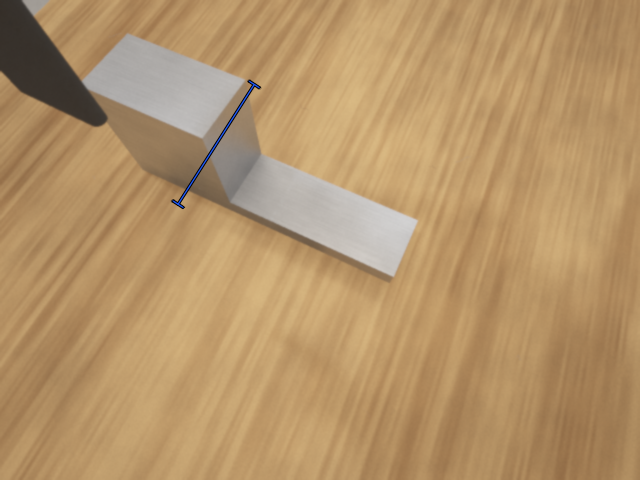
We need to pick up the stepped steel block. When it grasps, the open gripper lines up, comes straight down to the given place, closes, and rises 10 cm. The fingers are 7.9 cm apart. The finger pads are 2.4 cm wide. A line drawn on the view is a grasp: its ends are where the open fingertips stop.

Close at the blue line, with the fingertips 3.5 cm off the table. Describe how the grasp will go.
It's held firmly, and lifts cleanly.
